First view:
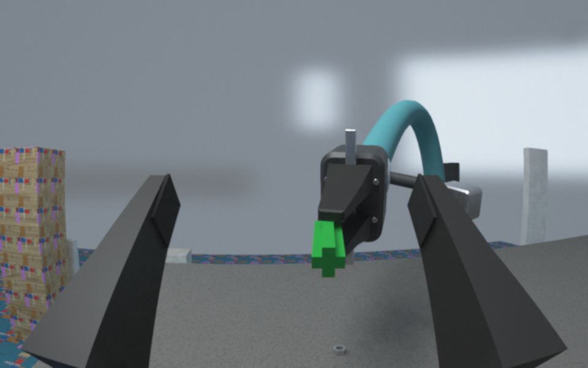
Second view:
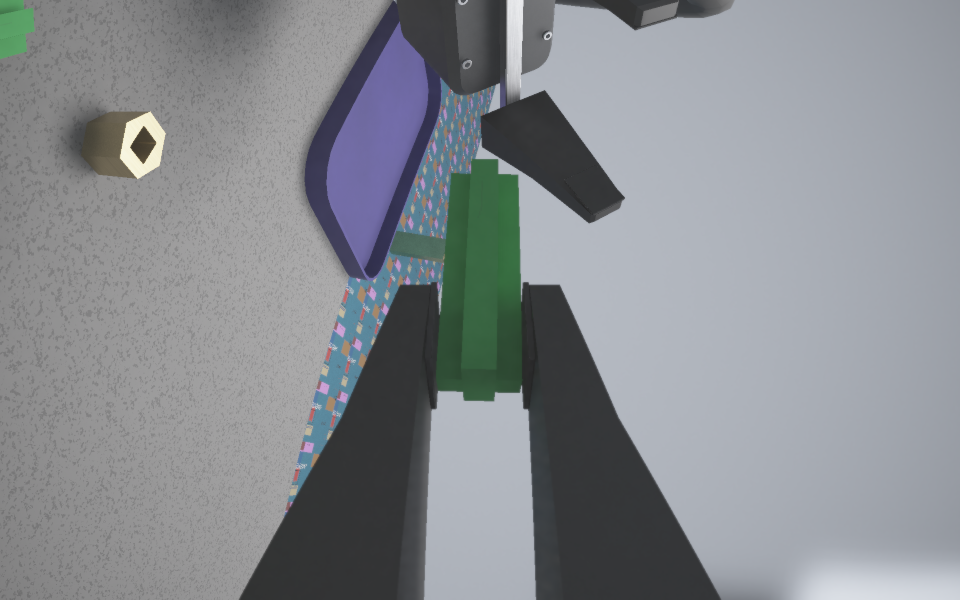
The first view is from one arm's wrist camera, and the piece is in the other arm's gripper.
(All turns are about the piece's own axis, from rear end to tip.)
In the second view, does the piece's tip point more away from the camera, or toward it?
Away
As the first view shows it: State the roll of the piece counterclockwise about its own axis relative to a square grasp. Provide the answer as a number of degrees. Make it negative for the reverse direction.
0
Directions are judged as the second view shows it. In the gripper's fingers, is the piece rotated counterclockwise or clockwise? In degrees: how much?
0°
